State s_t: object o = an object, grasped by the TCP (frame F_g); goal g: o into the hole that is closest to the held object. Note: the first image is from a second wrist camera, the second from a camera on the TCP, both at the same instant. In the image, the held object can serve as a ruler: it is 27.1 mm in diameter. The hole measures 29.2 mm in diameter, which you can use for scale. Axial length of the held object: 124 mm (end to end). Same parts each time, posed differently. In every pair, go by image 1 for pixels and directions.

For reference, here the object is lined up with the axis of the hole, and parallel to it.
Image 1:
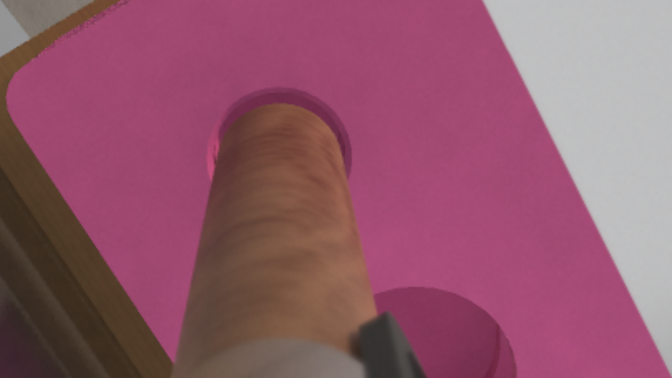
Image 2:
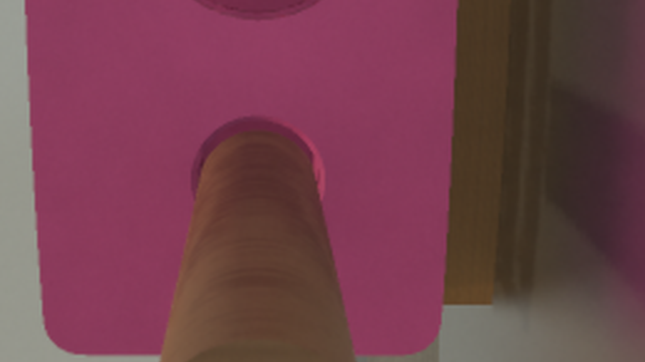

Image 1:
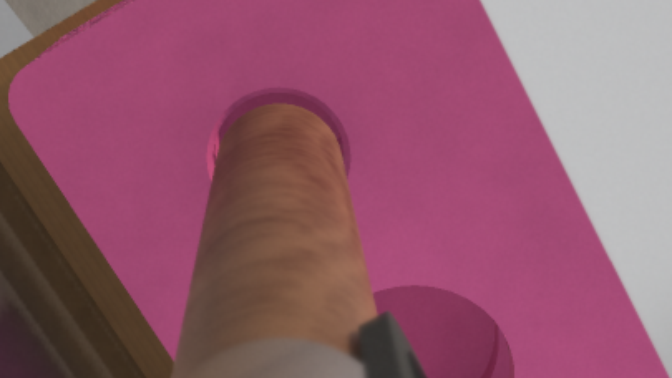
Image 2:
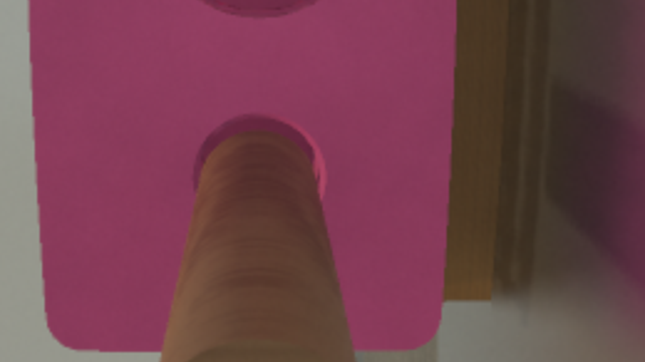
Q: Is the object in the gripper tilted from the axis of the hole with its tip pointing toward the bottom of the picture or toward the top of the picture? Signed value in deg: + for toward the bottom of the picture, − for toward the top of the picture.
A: 0
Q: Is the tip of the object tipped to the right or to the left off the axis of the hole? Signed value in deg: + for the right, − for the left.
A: 0
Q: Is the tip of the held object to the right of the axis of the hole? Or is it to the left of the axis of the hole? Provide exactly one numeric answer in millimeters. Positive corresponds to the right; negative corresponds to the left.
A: 0
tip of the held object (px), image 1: (279, 165)
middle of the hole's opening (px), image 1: (278, 158)
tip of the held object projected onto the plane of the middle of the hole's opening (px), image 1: (279, 156)

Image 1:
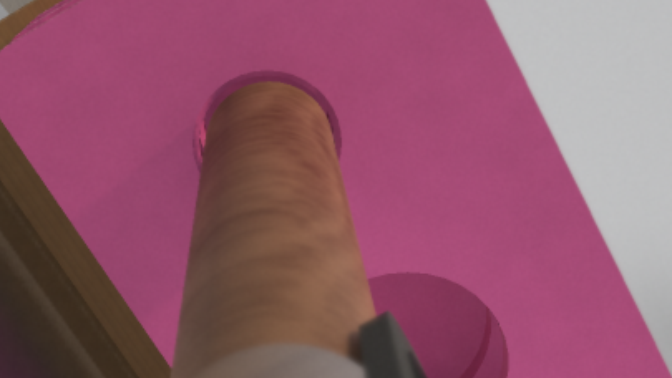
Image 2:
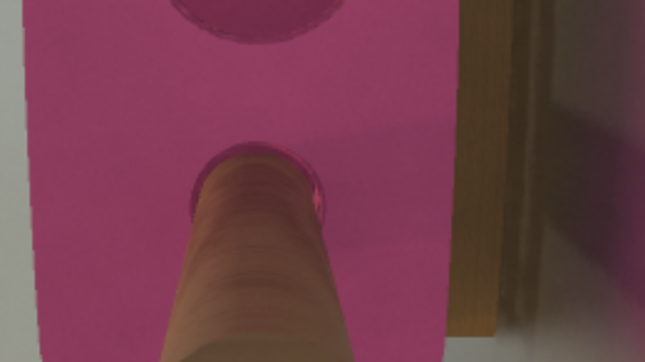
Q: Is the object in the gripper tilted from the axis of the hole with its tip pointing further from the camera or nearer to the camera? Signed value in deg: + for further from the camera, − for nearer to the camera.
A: 0
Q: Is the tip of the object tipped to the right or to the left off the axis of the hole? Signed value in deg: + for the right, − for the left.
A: 0
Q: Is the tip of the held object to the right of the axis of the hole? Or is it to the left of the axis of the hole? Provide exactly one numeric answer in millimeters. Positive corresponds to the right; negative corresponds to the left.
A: 0
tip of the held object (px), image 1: (269, 144)
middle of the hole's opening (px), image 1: (267, 144)
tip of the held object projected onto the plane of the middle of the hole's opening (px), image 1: (269, 143)

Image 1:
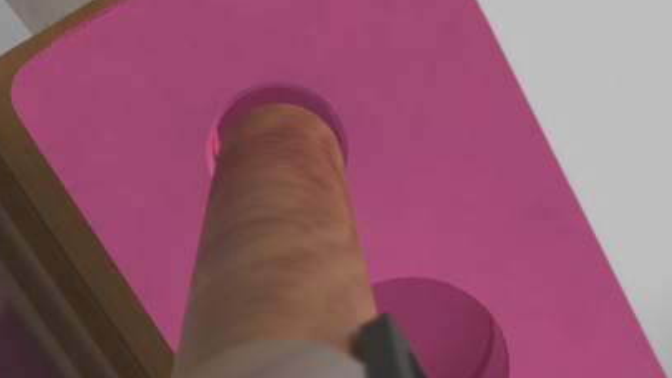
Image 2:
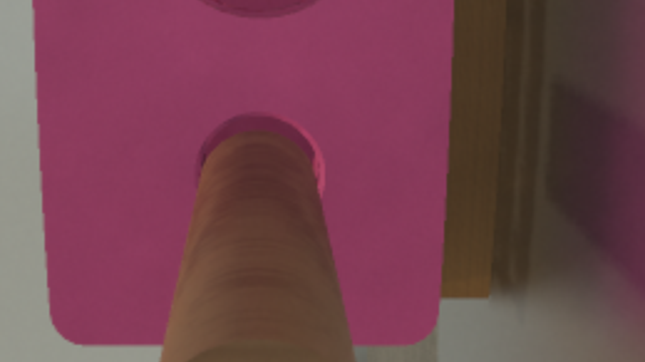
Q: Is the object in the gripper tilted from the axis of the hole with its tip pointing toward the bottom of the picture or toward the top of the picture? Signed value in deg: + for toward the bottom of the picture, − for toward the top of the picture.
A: 0
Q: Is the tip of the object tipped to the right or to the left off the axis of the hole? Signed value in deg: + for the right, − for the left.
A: 0
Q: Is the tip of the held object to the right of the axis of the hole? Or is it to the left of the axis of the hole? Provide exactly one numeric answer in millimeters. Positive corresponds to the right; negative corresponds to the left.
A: 0
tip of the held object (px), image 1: (279, 165)
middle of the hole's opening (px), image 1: (277, 152)
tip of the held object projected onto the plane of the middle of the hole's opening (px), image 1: (279, 152)

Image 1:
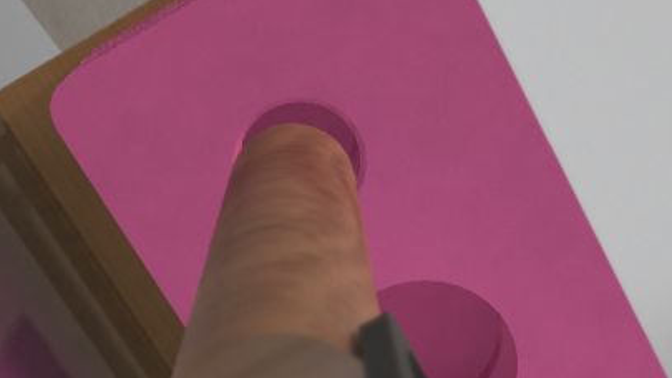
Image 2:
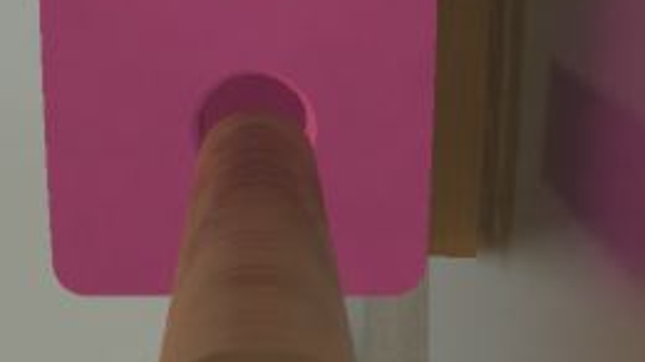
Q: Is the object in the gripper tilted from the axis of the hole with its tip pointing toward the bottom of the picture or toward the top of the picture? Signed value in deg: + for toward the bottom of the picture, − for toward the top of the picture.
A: 2
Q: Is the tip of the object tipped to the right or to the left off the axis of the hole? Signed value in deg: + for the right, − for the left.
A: 1
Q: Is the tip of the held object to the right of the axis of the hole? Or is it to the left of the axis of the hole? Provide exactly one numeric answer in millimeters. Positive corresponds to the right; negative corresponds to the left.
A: -2
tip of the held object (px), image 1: (292, 185)
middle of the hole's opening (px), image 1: (299, 163)
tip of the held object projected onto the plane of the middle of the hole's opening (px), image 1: (290, 154)
